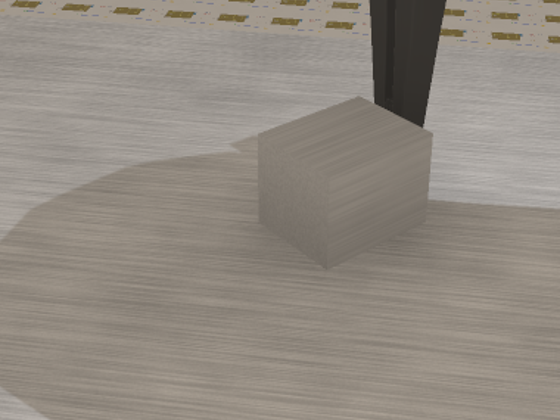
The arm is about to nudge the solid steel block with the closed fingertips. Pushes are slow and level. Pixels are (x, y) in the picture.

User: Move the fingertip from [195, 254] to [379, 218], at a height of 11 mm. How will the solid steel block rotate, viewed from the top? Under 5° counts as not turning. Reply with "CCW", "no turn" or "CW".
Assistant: CCW
